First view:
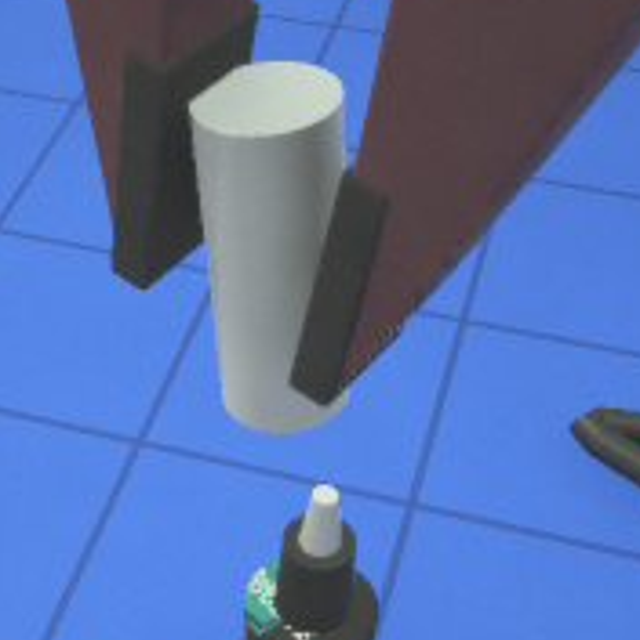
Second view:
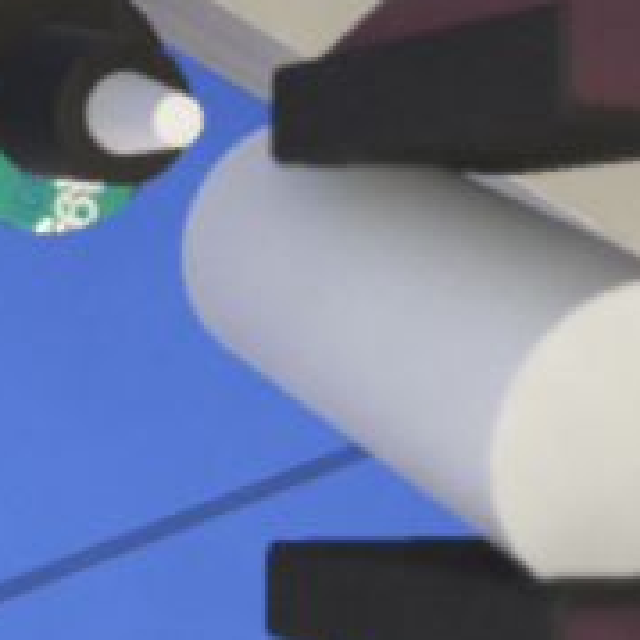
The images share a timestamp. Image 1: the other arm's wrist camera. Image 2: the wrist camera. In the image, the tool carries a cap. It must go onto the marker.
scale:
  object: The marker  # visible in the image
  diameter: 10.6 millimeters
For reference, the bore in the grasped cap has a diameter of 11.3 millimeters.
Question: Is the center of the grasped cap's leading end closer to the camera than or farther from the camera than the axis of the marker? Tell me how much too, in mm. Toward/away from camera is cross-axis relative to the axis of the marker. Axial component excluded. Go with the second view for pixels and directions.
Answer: 2.3 mm farther

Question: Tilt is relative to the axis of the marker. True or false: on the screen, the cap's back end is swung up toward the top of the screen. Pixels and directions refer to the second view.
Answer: False

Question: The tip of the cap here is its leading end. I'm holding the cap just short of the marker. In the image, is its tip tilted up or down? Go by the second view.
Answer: Up
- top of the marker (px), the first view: (325, 494)
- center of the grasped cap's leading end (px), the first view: (285, 393)
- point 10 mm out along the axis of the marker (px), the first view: (332, 438)
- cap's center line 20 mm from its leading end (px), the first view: (275, 243)
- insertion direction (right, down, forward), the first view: [0.03, 0.61, 0.79]
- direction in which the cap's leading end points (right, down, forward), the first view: [0.13, 0.68, 0.72]
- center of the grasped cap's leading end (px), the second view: (299, 242)
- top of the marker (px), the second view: (178, 120)
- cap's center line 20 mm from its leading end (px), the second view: (467, 340)
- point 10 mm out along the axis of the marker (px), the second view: (245, 130)
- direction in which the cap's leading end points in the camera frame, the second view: [-0.33, -0.27, 0.90]
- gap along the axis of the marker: 15.0 mm
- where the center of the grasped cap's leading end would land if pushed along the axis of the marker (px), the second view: (195, 217)
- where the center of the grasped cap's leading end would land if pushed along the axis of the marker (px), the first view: (278, 480)
